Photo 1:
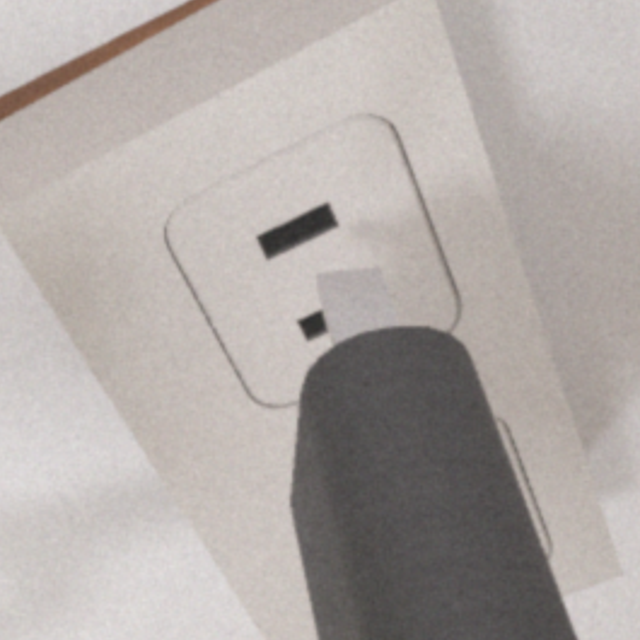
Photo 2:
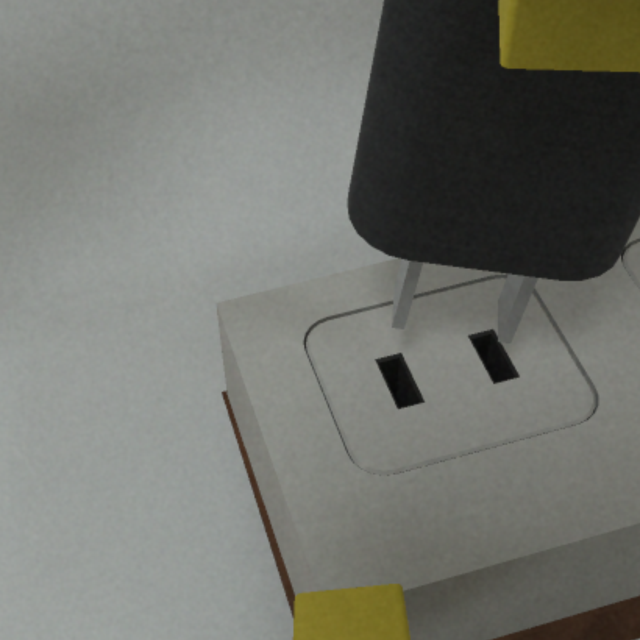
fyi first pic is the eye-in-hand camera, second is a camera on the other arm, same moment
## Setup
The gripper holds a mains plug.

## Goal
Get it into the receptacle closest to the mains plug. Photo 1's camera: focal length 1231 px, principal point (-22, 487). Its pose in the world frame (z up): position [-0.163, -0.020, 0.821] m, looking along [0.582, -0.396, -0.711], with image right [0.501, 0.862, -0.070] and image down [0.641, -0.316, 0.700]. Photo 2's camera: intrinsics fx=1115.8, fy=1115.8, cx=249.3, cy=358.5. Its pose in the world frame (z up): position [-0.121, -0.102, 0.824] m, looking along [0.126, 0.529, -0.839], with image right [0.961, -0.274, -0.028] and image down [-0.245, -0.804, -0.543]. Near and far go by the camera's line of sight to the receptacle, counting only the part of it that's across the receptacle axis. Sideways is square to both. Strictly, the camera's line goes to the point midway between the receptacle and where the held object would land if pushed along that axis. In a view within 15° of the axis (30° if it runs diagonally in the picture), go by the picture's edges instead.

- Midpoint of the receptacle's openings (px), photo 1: (317, 274)
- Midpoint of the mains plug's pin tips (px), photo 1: (341, 320)
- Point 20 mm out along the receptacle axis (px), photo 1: (364, 381)
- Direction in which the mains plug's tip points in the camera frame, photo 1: [0.01, -0.75, 0.66]
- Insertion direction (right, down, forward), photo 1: [-0.03, -0.66, 0.75]
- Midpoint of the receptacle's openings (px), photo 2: (446, 368)
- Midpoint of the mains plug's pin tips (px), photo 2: (451, 316)
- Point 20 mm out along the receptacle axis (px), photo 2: (460, 258)
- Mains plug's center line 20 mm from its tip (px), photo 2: (489, 202)
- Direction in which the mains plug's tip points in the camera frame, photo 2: [-0.06, 0.58, 0.81]
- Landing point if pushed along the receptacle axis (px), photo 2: (444, 366)
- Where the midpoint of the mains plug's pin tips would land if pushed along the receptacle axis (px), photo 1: (320, 272)

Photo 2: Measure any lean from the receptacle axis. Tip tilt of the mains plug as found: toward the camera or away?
As found, the tip is tilted 2° away from the camera.

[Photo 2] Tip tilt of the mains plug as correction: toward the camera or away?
As correction, the tip should be tilted 2° toward the camera.

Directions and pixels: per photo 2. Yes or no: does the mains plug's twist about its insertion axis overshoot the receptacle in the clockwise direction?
Yes

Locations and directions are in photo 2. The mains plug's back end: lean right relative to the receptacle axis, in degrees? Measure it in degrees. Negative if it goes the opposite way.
7

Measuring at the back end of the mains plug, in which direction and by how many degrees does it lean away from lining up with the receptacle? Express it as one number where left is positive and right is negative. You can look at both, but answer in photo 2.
-7°

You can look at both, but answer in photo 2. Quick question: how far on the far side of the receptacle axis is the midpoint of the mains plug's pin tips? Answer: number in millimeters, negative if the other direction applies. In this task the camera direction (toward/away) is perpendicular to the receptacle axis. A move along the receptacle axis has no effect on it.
0
